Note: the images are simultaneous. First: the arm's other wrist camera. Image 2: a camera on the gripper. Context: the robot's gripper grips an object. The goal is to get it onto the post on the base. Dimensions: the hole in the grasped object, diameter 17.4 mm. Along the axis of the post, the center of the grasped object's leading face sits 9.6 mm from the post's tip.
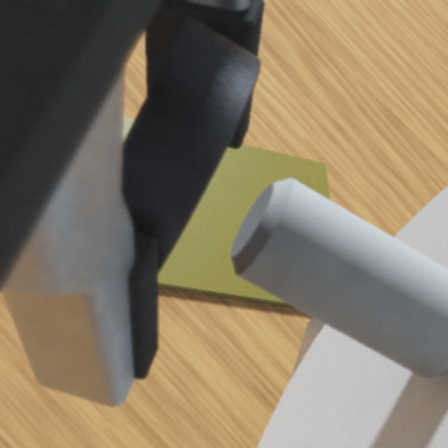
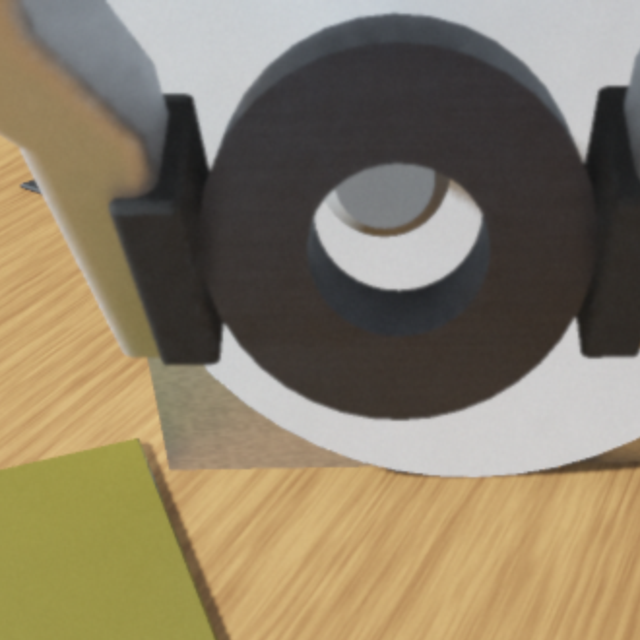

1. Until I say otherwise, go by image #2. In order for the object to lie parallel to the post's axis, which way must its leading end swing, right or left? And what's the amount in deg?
0°
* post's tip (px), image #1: (251, 220)
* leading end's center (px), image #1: (187, 193)
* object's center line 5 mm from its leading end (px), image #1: (155, 175)
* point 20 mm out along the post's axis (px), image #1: (123, 147)
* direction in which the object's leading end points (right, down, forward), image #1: [0.88, 0.44, 0.17]
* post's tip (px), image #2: (383, 179)
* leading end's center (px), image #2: (398, 212)
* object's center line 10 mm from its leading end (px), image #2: (398, 253)
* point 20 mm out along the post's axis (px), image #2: (383, 255)
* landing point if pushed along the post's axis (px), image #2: (397, 178)
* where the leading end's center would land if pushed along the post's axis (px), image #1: (248, 228)
